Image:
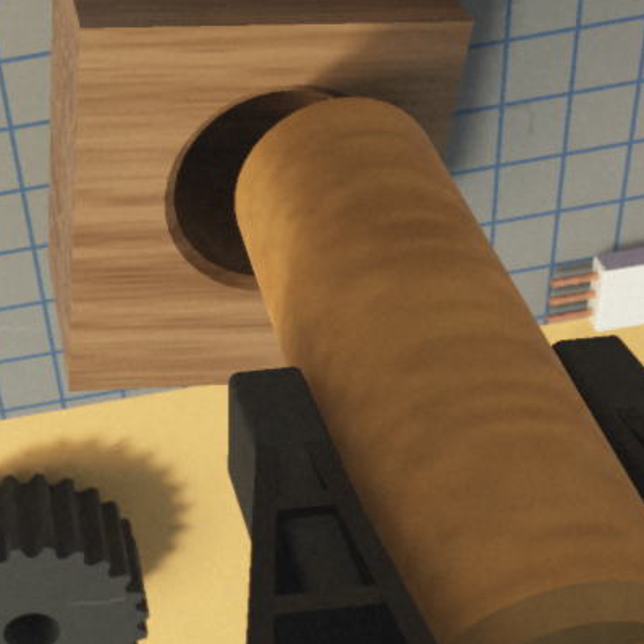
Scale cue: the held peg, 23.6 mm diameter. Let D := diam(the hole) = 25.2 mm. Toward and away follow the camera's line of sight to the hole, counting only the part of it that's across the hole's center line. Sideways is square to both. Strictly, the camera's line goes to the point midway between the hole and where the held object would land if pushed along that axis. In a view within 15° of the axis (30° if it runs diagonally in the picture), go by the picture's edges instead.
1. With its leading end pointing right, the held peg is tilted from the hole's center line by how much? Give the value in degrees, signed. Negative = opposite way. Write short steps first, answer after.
Leading end at (331, 182)
50 mm back along its center line: (459, 463)
If it were straight, that would be at (466, 466)
The difference has a component of 5.0 px left
At about 11.5 px/mm, that's 5.0 / 11.5 = 0.4 mm
Its back end leans asin(0.4 / 50) = 0° that way
So: 0

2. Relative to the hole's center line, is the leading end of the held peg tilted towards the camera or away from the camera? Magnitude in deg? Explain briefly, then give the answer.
Leading end at (331, 182)
50 mm back along its center line: (459, 463)
If it were straight, that would be at (466, 466)
The difference has a component of 5.6 px towards the camera
At about 7.72 px/mm, that's 5.6 / 7.72 = 0.7 mm
Its back end leans asin(0.7 / 50) = 1° that way, so its leading end points away from the camera
So: 1° away
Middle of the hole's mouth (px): (280, 193)
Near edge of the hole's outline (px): (241, 108)
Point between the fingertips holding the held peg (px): (420, 405)
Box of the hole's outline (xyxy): [175, 96, 385, 281]
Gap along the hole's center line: 1.4 mm
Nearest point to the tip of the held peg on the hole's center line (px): (283, 199)
